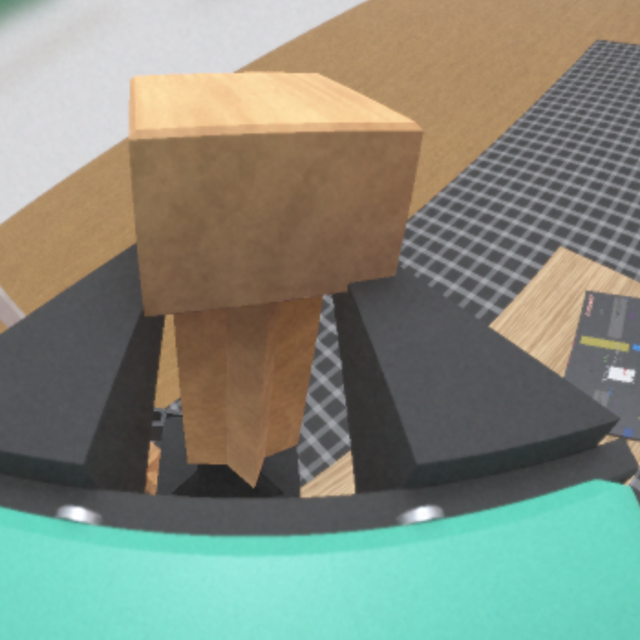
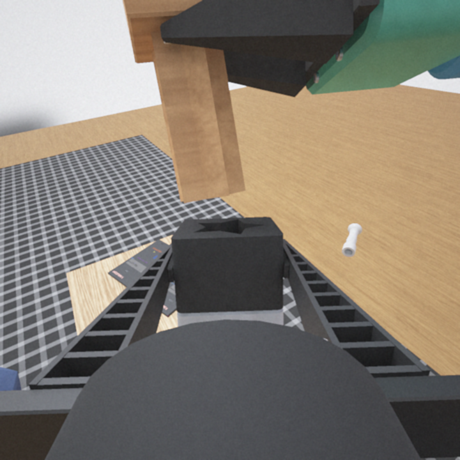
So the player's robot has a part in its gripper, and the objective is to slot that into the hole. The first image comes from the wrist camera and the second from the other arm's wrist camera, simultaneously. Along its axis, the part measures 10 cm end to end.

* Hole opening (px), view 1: (228, 478)
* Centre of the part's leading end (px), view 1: (239, 440)
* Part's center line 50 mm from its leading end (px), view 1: (244, 314)
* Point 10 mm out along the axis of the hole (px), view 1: (226, 466)
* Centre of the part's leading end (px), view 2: (211, 197)
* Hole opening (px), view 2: (227, 226)
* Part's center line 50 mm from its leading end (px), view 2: (191, 87)
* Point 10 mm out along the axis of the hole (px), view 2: (226, 205)
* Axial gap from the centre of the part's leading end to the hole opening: 14 mm
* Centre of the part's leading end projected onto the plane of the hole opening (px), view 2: (212, 225)
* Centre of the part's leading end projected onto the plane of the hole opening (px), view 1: (240, 459)
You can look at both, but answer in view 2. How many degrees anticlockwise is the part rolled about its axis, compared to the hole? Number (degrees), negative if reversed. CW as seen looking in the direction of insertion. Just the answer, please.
13
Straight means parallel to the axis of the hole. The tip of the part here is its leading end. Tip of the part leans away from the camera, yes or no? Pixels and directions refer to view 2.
No
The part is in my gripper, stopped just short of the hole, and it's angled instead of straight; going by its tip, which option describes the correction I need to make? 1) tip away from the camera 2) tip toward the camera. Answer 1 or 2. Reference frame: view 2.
1
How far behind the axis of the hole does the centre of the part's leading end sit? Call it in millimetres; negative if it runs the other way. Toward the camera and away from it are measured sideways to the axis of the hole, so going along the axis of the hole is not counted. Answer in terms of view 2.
4
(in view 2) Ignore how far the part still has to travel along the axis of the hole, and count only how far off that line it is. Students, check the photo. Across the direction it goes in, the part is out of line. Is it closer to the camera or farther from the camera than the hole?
Farther
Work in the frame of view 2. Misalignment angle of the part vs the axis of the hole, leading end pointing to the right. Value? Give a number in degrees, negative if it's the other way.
8
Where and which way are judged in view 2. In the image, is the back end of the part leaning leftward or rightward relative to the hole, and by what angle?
Leftward, 8°
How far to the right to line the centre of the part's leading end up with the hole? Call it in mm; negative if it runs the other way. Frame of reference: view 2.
7
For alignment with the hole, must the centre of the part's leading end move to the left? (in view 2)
No
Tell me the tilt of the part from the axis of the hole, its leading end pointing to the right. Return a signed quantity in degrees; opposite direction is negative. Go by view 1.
-3
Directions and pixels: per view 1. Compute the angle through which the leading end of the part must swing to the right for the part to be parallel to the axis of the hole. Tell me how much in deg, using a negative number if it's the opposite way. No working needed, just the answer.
3
